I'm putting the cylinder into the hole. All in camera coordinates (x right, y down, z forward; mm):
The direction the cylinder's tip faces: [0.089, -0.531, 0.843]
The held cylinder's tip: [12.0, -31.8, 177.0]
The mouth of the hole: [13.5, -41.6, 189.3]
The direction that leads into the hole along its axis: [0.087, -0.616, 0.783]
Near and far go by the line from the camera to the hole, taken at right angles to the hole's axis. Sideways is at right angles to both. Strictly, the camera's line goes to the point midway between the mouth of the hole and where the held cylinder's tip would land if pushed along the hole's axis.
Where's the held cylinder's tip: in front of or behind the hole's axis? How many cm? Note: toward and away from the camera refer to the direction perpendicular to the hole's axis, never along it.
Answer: Behind, 0.01 cm
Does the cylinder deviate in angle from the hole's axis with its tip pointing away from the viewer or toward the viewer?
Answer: Away
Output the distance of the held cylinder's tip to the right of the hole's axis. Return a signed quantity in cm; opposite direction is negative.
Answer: -0.02
